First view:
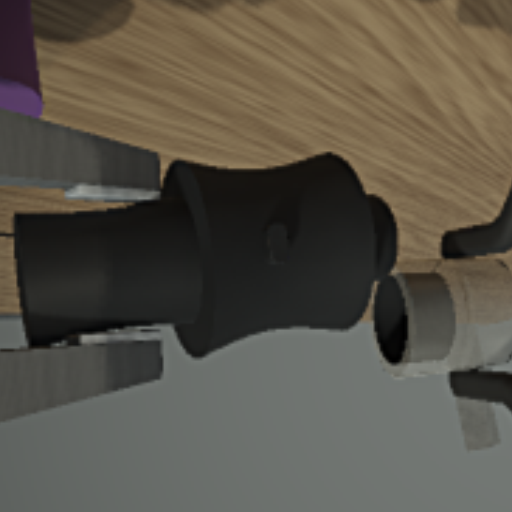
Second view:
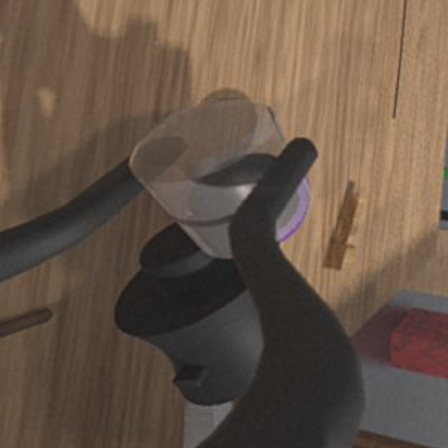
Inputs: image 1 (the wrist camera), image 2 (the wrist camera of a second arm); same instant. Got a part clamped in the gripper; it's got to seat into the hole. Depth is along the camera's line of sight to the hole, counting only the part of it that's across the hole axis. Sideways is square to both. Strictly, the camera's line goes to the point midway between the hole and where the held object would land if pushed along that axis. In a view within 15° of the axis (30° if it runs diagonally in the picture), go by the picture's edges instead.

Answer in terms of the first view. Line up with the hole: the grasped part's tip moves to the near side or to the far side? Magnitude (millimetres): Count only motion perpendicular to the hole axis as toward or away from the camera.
3.6 mm to the far side

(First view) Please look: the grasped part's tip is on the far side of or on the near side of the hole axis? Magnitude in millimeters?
3.6 mm to the near side

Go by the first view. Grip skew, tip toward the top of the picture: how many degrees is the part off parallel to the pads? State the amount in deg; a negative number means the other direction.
+6

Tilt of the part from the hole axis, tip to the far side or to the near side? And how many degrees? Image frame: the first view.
10° to the far side

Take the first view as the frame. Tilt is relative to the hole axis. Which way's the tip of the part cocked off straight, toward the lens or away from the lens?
Away

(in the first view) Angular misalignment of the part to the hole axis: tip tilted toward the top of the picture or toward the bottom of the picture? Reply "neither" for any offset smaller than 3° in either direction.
up
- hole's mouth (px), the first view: (389, 319)
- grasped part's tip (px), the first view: (375, 237)
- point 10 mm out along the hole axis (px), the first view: (338, 323)
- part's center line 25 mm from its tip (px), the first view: (245, 251)
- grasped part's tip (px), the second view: (184, 236)
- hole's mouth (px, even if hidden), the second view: (257, 211)
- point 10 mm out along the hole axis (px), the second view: (274, 237)
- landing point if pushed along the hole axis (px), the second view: (175, 227)
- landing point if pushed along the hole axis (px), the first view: (393, 236)
